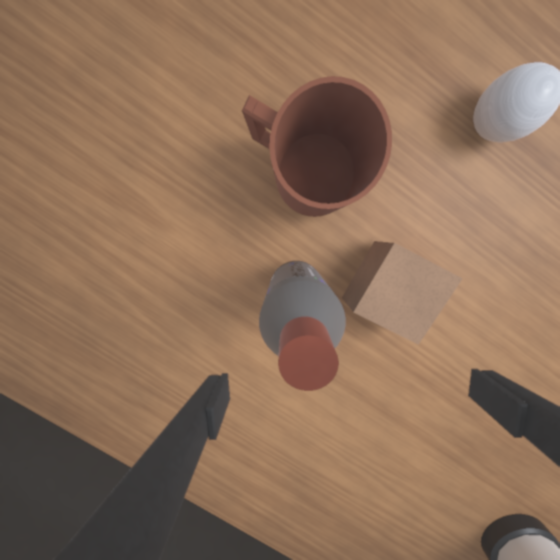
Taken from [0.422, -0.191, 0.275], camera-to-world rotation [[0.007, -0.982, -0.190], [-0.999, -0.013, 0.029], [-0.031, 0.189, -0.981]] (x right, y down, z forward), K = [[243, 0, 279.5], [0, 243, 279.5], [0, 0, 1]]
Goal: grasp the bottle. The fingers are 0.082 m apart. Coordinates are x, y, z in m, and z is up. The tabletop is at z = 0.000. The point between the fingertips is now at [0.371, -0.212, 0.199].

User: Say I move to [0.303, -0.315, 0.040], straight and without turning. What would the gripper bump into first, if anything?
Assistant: The bottle

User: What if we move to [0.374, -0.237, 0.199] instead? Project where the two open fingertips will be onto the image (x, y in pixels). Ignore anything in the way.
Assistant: [299, 379] and [545, 375]

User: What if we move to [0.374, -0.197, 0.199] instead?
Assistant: [186, 376] and [424, 372]

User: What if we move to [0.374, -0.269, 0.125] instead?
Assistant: [344, 312] and [476, 309]

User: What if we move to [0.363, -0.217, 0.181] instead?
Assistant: [251, 377] and [447, 374]

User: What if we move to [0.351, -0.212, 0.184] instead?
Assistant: [239, 406] and [435, 403]

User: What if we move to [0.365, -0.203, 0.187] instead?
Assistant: [213, 380] and [419, 376]

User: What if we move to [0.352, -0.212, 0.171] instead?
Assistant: [244, 386] and [419, 383]
